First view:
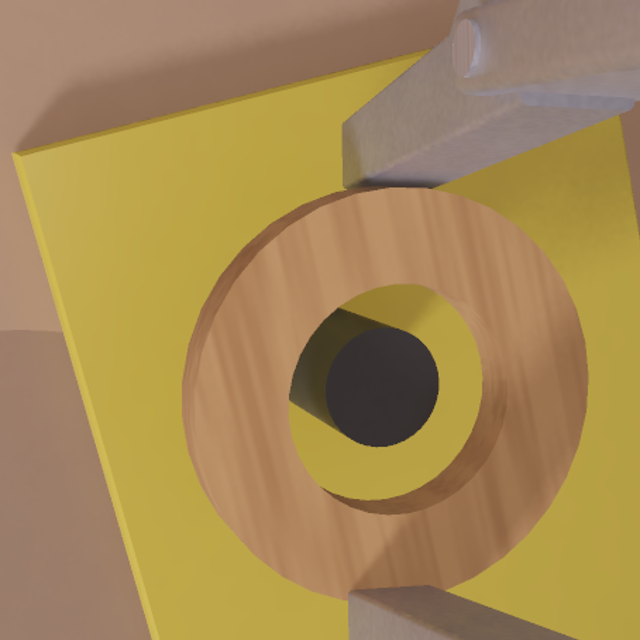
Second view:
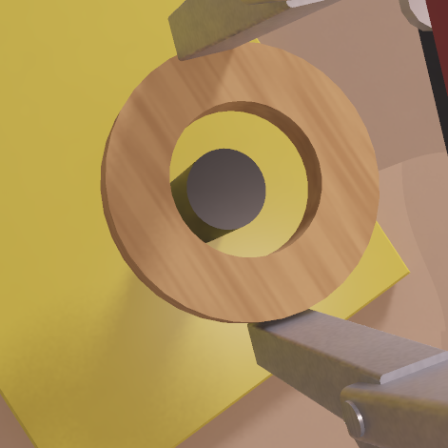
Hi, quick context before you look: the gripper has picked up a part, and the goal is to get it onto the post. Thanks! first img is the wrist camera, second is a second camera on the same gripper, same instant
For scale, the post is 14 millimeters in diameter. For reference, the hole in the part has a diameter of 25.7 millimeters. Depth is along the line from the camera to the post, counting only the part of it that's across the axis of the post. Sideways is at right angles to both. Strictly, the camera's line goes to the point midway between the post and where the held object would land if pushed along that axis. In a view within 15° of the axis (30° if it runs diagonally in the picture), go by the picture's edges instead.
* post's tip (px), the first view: (383,387)
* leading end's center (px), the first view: (379,390)
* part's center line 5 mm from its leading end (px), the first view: (395,398)
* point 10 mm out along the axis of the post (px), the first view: (416,403)
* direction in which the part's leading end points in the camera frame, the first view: [-0.31, -0.18, 0.93]
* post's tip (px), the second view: (226,188)
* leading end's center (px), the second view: (236,185)
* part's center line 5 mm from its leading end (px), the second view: (244,179)
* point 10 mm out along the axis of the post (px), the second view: (243,178)
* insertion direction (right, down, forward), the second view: [-0.22, 0.16, 0.96]
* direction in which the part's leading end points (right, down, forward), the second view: [-0.22, 0.17, 0.96]
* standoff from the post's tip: 1.9 mm
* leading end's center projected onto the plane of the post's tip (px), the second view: (233,187)
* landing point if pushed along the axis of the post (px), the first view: (373,387)
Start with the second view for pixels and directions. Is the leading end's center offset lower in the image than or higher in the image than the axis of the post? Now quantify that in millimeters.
higher, 0.3 mm
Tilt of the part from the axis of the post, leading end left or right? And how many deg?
right, 0.1°
